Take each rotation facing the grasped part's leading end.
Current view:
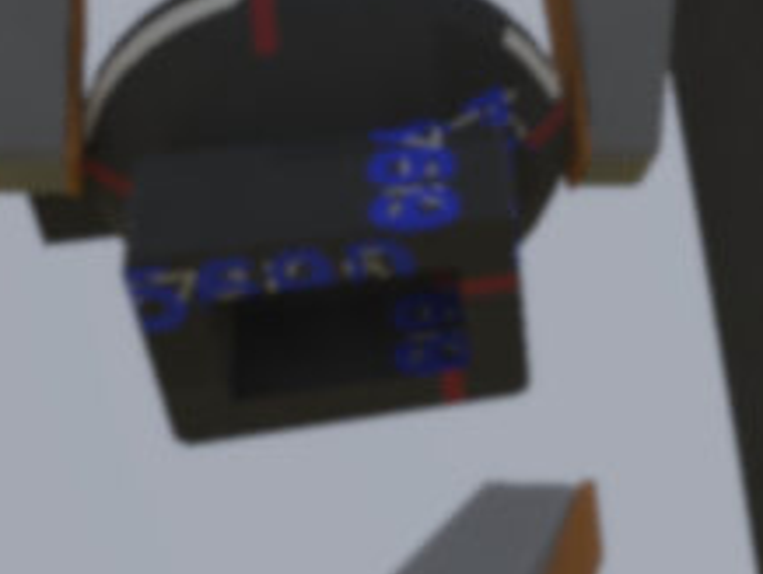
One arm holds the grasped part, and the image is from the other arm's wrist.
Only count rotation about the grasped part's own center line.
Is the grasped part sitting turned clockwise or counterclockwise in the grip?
counterclockwise
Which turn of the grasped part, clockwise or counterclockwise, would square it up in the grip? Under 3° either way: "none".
clockwise
